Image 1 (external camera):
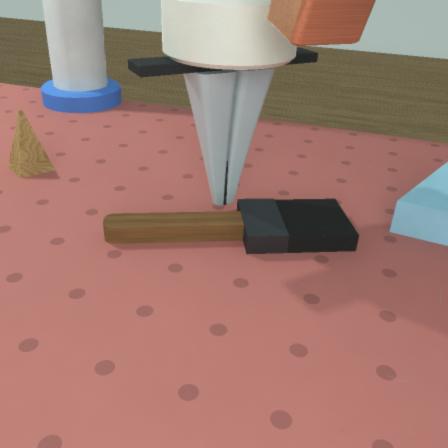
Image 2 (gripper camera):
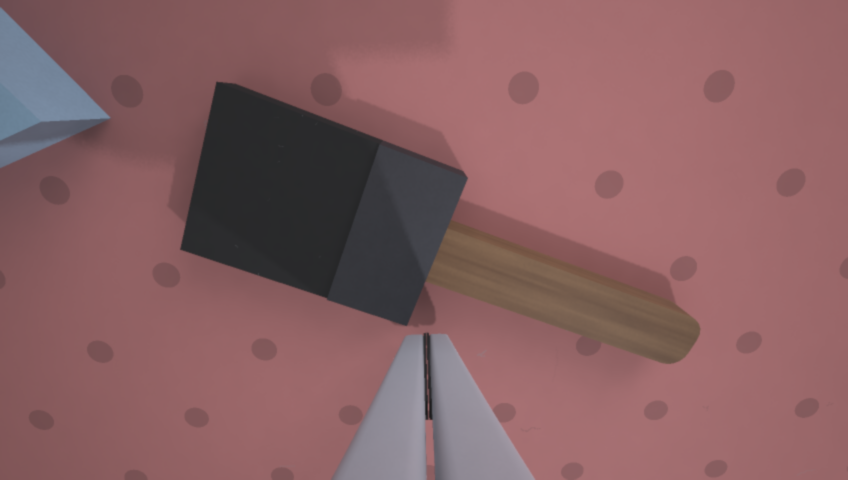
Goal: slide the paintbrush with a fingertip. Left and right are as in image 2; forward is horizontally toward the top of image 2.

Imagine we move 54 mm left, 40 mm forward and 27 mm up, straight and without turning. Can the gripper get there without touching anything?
No.
